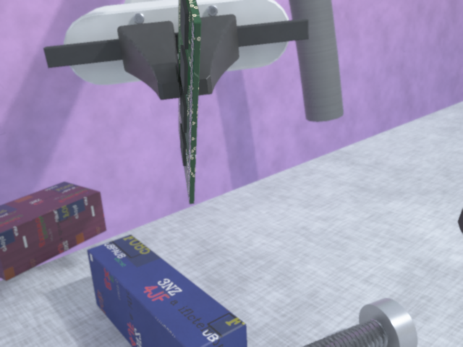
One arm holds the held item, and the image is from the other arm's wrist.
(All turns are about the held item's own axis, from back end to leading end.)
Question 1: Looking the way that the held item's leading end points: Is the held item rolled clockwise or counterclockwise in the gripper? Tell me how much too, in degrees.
7 degrees counterclockwise
